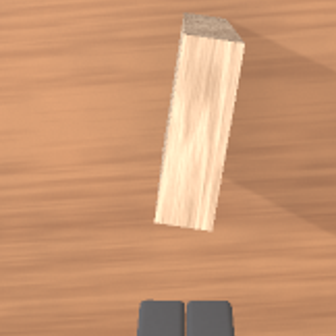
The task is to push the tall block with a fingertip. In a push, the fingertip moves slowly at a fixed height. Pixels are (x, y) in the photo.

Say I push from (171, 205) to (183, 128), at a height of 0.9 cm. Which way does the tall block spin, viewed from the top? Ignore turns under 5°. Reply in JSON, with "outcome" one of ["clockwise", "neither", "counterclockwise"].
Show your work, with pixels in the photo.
In the photo, it goes mostly up.
The center of mass is at (195, 104). Projected to the push's height, it's at (194, 86).
The push's line passes through the center of mass.
Pushing up, through the center of mass, slides it with almost no turn.
Answer: {"outcome": "neither"}
